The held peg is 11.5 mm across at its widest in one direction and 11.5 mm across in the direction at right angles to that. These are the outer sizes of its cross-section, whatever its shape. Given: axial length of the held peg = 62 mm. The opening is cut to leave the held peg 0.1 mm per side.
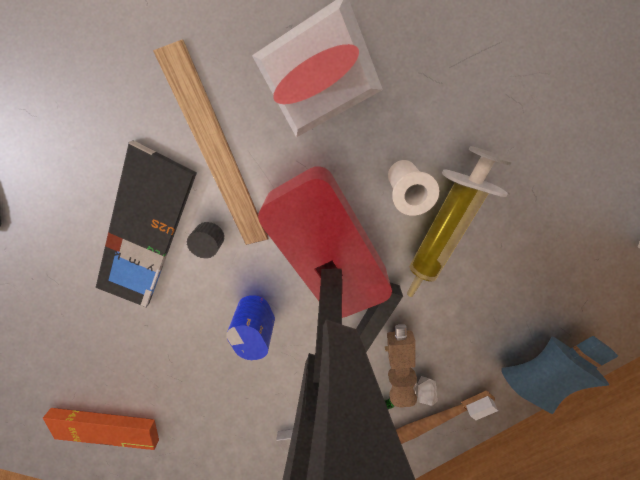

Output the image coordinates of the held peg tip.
(332, 275)
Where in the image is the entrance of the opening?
(328, 272)
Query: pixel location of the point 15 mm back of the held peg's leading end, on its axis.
(331, 296)
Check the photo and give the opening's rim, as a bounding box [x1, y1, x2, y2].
[314, 261, 342, 282]
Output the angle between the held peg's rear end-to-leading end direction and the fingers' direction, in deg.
21
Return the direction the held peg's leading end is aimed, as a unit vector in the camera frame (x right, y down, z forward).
[0.06, -0.70, 0.71]
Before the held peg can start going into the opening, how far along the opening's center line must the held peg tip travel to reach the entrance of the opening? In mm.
3.0 mm
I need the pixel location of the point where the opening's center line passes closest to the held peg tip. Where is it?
(328, 275)
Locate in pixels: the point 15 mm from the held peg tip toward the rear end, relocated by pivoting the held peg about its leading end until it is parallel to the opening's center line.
(332, 291)
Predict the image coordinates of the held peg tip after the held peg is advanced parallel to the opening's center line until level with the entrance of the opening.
(332, 272)
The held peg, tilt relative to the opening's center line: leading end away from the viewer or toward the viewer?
Toward
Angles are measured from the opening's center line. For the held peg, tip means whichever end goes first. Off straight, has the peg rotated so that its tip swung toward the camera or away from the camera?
Toward the camera
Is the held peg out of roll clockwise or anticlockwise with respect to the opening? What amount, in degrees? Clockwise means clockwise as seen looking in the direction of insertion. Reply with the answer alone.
26° clockwise
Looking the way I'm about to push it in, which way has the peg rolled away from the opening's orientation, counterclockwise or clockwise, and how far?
Clockwise, 26°.
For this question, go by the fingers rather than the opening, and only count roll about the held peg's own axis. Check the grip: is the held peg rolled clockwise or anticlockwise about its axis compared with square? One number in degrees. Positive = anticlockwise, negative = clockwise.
26
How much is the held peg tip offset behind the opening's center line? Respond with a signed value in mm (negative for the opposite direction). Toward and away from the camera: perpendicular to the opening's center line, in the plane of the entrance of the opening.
-0.2
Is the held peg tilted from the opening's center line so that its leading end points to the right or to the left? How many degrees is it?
2° right
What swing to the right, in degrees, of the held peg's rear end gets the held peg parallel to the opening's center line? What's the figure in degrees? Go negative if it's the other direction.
2
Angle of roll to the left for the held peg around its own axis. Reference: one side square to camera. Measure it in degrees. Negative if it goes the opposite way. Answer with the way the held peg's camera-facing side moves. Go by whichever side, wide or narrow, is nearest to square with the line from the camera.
5
